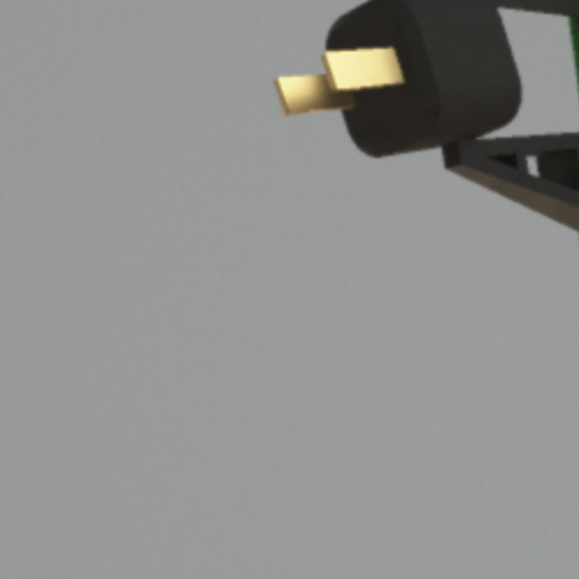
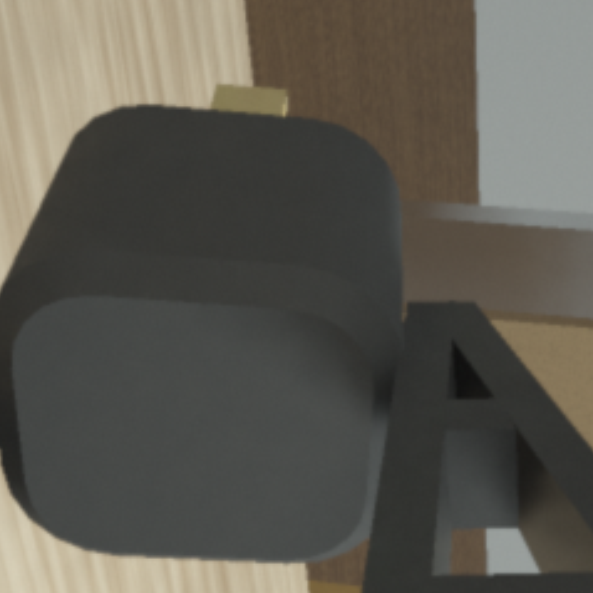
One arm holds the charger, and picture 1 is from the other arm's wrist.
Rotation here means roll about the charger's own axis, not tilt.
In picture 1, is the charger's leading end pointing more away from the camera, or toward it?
toward

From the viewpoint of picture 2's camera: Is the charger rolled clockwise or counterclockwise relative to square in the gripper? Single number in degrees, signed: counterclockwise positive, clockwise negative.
-8
